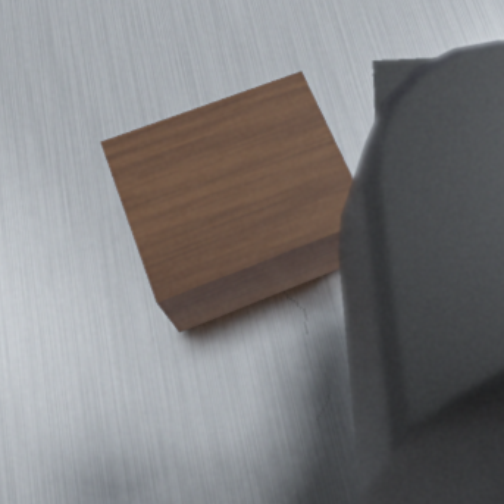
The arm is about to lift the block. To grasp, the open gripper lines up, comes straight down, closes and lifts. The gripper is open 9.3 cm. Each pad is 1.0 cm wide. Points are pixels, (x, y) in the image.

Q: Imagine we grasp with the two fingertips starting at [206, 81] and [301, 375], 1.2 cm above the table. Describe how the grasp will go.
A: It's held firmly, and lifts cleanly.
